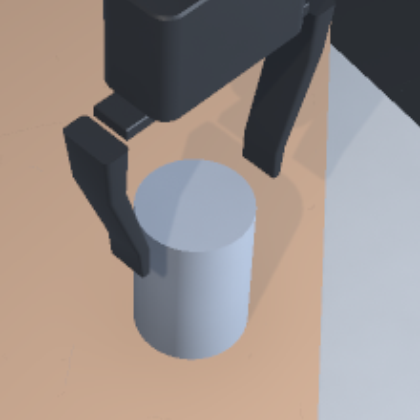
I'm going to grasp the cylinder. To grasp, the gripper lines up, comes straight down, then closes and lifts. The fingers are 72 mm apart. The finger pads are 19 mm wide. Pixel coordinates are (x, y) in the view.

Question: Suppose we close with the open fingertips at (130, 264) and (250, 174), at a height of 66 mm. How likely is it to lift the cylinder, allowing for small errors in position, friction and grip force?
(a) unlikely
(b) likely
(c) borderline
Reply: b
